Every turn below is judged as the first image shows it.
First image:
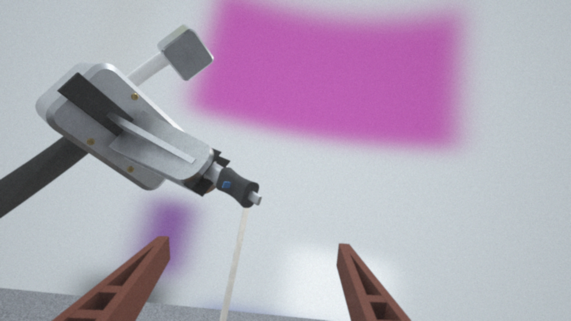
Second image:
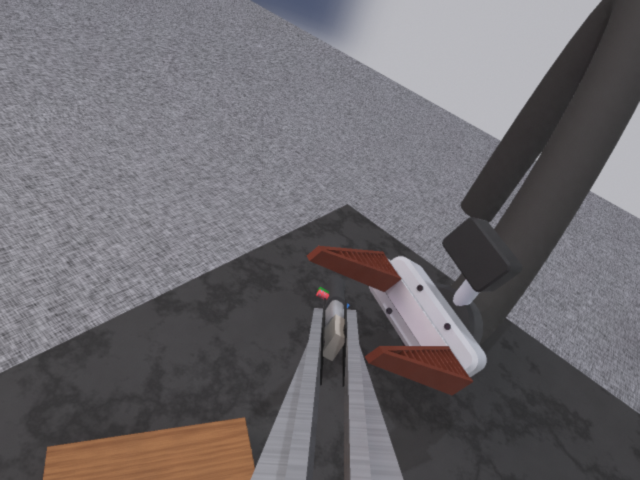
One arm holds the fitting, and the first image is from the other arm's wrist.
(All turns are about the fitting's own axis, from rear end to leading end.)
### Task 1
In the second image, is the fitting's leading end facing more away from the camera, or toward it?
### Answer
Away
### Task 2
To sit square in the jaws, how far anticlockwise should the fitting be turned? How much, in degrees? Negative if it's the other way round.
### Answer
-28.9
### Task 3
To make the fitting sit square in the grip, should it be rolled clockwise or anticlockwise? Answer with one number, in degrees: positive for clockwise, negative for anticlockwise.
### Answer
28.9
